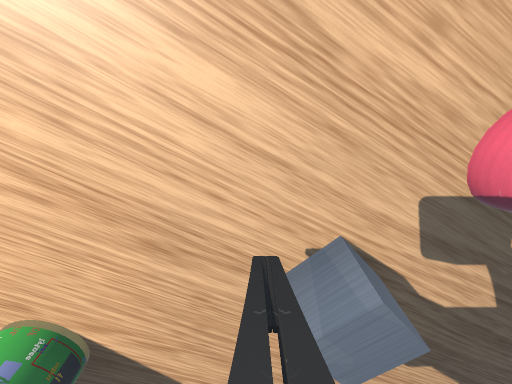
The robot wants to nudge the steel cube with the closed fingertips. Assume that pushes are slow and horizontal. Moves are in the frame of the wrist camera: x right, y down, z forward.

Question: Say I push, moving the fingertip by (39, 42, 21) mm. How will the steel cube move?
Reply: It slides, and turns counterclockwise by about 5° (seen from above).
